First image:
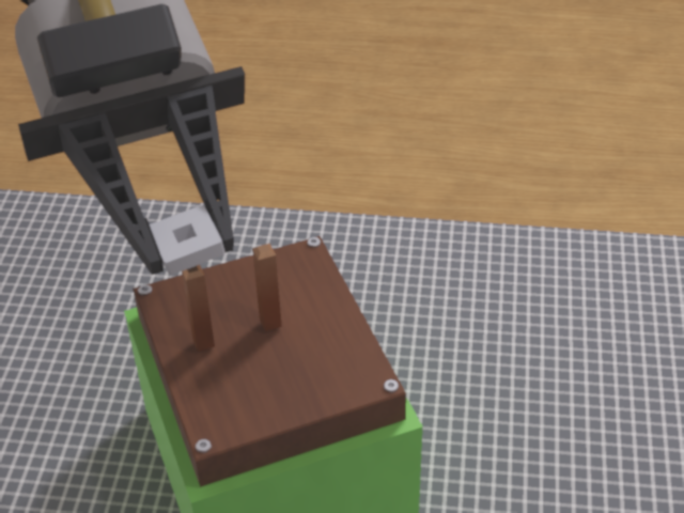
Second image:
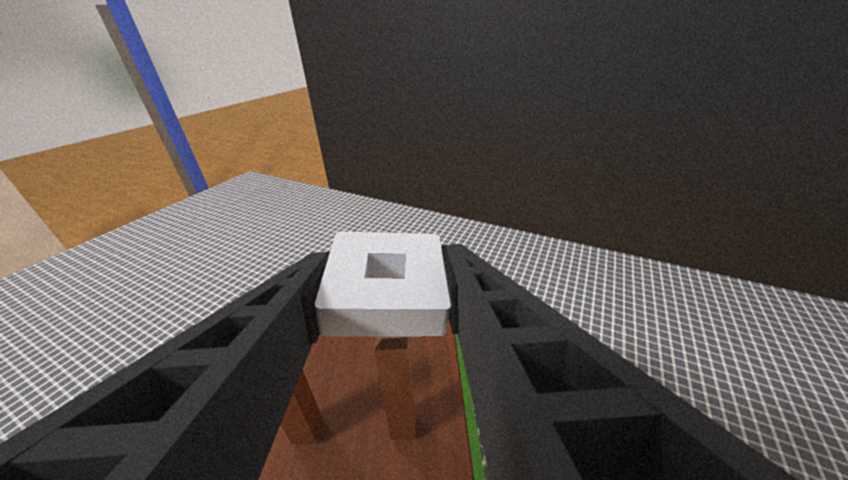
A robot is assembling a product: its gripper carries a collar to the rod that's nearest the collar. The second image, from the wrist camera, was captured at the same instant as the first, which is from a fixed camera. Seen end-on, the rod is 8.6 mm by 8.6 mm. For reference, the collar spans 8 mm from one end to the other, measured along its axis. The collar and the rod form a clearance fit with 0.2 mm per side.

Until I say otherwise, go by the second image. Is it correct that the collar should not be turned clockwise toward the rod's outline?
No
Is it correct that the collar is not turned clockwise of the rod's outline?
Yes
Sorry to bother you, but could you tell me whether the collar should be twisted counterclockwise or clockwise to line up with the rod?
Clockwise
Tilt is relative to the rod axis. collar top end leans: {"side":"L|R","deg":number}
{"side":"R","deg":6}
